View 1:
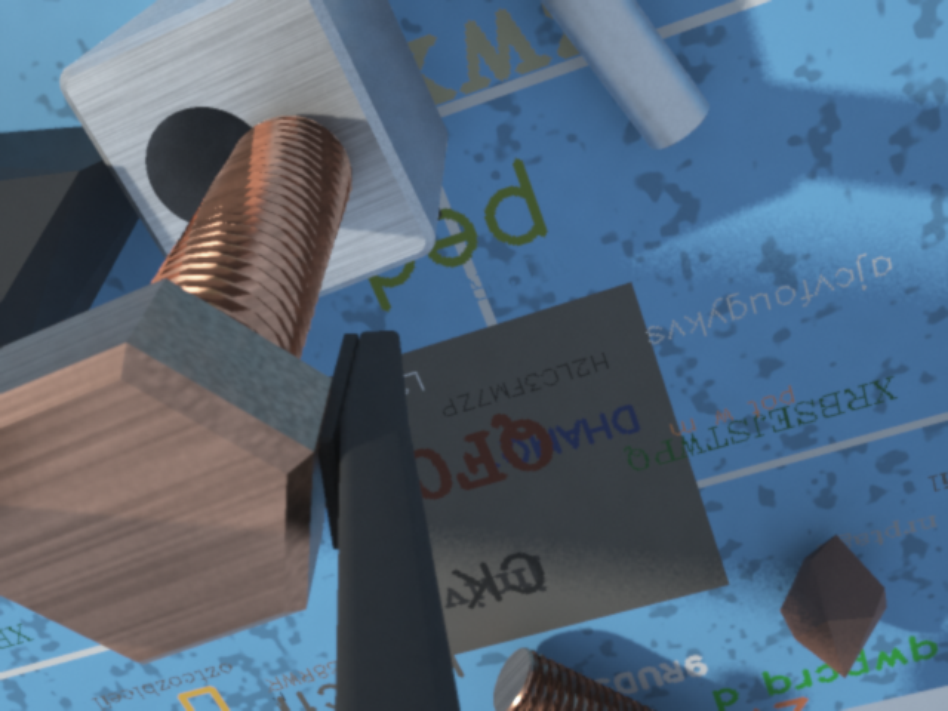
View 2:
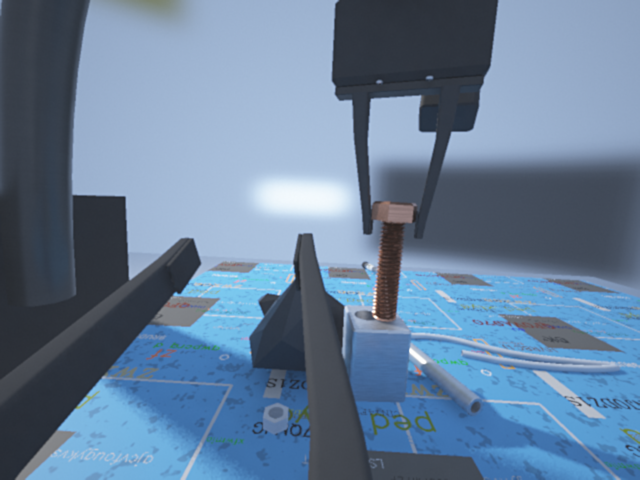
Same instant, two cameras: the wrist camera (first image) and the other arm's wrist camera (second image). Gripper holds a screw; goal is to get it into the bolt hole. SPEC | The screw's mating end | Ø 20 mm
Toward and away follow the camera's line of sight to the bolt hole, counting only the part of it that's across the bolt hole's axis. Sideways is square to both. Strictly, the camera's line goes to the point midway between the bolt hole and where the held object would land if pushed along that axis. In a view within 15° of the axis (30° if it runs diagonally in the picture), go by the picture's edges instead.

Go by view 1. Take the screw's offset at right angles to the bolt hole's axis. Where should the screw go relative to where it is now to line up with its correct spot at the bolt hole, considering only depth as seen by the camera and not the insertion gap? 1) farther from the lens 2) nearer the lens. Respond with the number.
1

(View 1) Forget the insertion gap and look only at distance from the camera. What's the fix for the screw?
Move it away from the camera.

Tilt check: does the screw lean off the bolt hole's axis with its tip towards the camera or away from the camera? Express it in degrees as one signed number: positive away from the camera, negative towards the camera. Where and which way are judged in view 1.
+1

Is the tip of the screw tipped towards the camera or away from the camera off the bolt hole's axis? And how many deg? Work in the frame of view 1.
Away, 1 deg

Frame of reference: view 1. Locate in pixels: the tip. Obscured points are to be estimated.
[293, 171]

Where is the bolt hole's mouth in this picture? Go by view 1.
[209, 169]

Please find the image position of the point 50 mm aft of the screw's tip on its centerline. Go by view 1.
[232, 307]

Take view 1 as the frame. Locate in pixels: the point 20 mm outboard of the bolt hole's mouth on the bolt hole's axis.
[178, 215]

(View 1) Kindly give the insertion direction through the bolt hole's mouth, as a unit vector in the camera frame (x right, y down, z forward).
[0.02, -0.49, 0.87]

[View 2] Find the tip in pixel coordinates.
[384, 317]

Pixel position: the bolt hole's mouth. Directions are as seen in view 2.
[366, 315]

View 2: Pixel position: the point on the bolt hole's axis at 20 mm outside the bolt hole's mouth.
[368, 292]

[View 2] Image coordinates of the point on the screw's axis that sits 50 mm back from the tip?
[389, 257]

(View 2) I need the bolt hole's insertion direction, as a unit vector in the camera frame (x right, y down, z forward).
[-0.05, 0.99, 0.14]

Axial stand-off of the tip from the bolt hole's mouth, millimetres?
1.2 mm

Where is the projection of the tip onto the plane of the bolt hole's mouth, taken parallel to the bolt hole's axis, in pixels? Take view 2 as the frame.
[383, 318]

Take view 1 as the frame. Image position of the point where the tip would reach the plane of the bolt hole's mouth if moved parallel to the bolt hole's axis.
[295, 169]

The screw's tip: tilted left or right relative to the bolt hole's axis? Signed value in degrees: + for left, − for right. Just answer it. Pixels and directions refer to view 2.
+1
